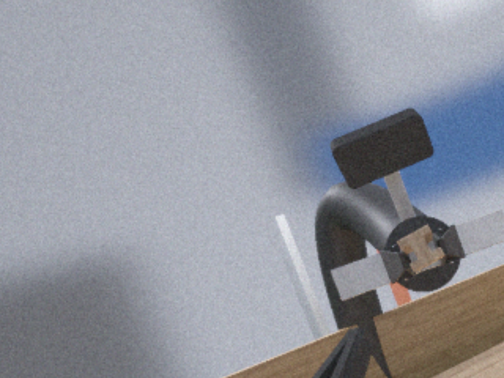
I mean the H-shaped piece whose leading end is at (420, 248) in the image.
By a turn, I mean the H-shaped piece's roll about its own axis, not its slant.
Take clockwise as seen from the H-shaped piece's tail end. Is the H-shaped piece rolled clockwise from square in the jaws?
yes
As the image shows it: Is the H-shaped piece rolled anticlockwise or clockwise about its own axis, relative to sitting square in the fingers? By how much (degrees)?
9° anticlockwise
